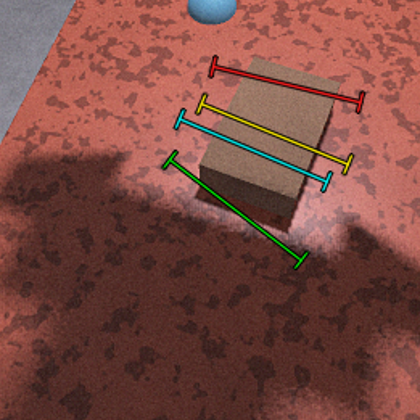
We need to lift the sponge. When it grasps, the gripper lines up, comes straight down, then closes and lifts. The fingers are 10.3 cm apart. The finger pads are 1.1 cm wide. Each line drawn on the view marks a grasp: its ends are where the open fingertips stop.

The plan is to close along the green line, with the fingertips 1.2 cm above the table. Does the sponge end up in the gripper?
No
